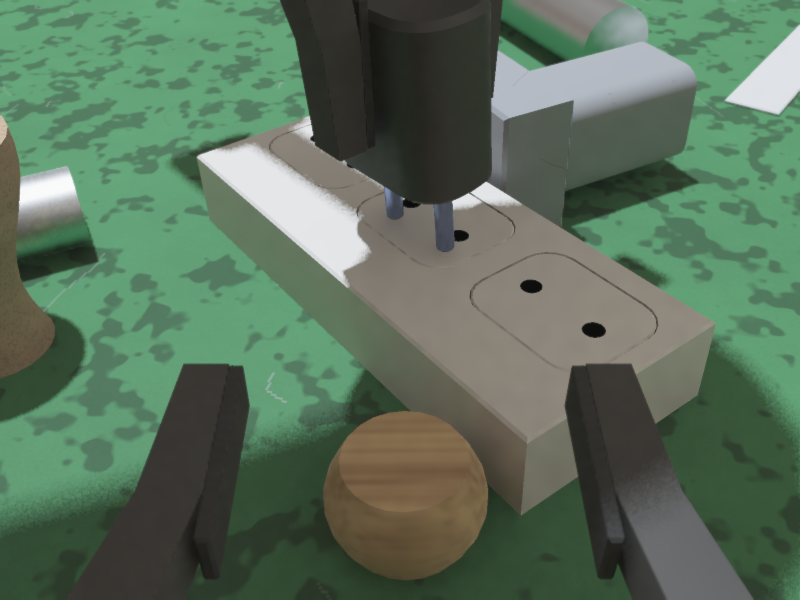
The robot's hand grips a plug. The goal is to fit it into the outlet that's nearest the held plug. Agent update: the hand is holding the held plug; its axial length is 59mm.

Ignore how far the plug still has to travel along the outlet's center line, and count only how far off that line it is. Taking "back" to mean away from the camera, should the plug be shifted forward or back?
back

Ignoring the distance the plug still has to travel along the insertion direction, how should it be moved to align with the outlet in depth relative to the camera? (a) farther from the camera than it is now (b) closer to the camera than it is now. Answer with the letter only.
a

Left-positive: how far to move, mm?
-3.7 mm

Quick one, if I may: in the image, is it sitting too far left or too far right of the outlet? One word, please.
left

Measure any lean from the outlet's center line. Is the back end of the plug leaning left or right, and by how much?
Left, 2°

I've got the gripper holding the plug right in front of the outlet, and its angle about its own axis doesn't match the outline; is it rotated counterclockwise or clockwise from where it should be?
It's rotated 2° counterclockwise from where it should be.
